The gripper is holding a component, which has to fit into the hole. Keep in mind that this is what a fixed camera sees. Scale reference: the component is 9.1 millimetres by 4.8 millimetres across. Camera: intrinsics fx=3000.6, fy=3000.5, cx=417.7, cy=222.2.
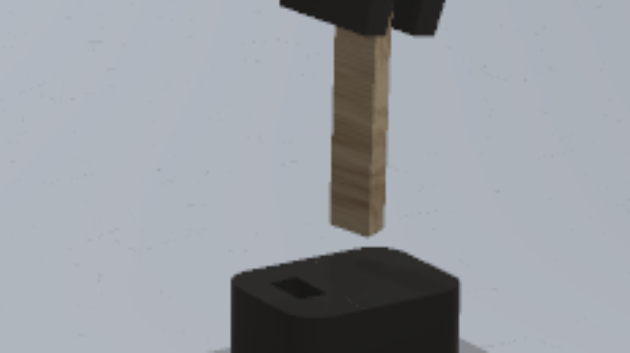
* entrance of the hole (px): (298,288)
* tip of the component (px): (356,228)
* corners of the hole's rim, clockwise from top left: (268,283), (296,277), (328,293), (300,299)
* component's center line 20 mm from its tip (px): (359,130)
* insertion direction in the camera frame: [-0.03, 0.95, 0.31]
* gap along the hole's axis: 6.0 mm
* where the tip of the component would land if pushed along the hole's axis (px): (355,258)
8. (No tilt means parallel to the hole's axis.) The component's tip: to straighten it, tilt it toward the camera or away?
Toward, by 7°.
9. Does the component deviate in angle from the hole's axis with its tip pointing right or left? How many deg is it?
0 degrees
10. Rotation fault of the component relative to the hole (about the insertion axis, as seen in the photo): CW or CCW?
CCW
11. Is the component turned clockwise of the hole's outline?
No.
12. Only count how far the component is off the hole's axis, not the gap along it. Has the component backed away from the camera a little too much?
Yes
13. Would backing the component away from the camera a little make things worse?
Yes
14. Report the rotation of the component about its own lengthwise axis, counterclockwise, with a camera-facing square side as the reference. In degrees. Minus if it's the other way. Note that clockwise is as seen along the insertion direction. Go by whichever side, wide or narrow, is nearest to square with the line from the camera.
-35
